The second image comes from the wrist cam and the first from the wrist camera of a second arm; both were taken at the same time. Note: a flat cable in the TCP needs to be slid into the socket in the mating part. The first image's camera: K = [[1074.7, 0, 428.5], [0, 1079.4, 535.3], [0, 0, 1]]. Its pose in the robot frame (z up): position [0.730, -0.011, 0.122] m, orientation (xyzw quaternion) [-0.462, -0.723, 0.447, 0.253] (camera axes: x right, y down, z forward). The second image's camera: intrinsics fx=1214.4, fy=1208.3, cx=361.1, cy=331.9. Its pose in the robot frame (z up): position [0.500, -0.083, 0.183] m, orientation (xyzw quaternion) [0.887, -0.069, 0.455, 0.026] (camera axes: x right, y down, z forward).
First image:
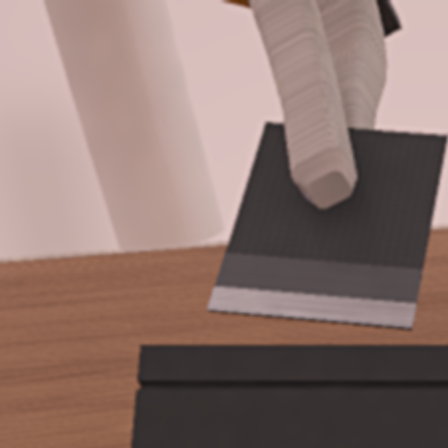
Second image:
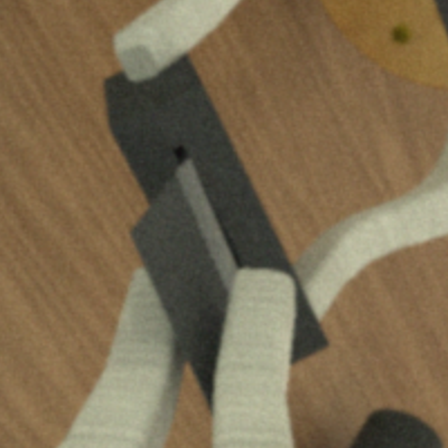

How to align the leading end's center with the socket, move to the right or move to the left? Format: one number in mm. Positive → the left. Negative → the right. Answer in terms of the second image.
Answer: 0
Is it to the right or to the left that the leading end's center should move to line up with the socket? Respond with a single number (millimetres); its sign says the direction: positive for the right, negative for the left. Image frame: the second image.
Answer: 0
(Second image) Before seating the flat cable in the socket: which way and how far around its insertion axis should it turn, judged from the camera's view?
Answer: counterclockwise 3°
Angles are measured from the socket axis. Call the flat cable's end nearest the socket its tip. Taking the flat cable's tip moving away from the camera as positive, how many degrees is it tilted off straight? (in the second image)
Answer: 7°
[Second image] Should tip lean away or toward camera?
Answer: toward
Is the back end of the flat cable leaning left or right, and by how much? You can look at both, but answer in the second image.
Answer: Left, 11°
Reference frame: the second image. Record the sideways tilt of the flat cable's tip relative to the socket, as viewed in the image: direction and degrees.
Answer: Right, 11°
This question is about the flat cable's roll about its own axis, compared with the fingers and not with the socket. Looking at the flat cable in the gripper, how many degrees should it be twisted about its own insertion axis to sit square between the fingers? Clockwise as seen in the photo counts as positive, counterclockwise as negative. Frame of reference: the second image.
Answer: 23°
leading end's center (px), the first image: [308, 319]
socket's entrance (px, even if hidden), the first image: [306, 367]
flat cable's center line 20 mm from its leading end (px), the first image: [336, 209]
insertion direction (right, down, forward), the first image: [0.00, 0.95, -0.31]
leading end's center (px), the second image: [231, 260]
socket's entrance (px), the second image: [225, 243]
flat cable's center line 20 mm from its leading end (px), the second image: [210, 309]
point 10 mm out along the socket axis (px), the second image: [235, 268]
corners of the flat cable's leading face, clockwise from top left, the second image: [187, 164], [191, 162], [272, 352], [268, 353]
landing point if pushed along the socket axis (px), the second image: [224, 243]
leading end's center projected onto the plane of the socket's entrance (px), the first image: [307, 368]
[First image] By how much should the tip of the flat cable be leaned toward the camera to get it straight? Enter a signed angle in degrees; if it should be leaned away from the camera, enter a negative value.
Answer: -10°
